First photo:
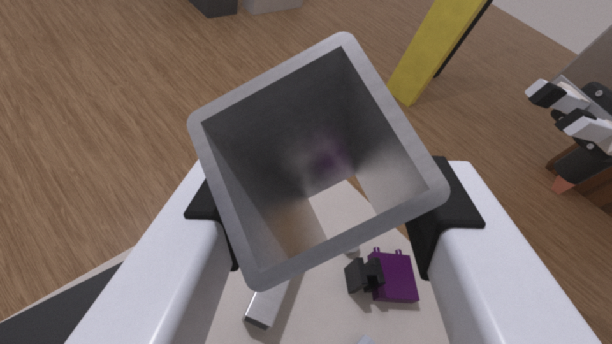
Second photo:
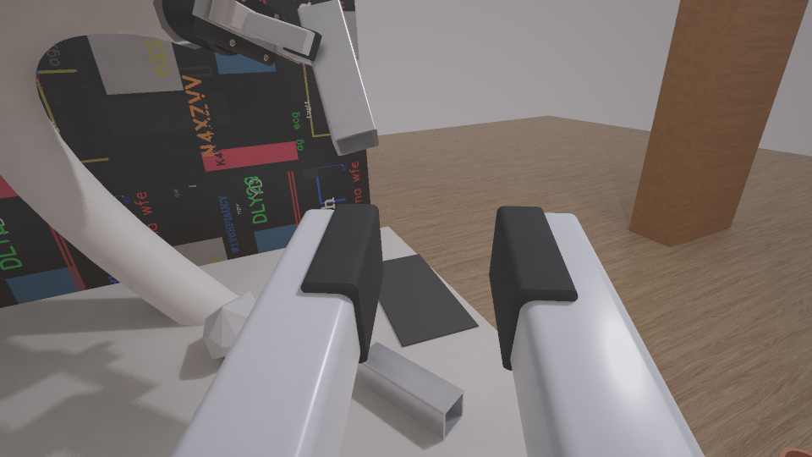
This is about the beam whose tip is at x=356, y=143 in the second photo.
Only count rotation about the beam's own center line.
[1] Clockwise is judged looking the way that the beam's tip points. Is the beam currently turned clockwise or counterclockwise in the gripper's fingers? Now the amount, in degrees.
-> 28° counterclockwise

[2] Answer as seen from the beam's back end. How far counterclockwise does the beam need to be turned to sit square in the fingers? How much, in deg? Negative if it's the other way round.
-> -28

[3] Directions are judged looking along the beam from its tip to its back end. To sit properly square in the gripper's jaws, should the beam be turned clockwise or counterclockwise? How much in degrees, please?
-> 28° counterclockwise

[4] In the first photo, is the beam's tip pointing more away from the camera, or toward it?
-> Away
